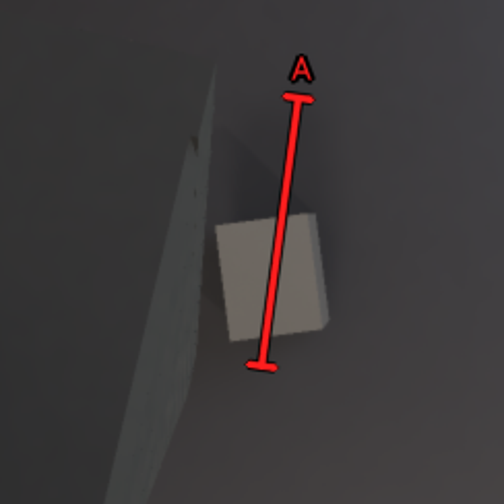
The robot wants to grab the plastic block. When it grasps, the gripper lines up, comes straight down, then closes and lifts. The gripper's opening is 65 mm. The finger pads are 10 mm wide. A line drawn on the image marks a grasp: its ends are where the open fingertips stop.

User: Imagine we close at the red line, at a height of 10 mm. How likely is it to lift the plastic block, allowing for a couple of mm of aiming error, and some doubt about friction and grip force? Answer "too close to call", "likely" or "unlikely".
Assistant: likely
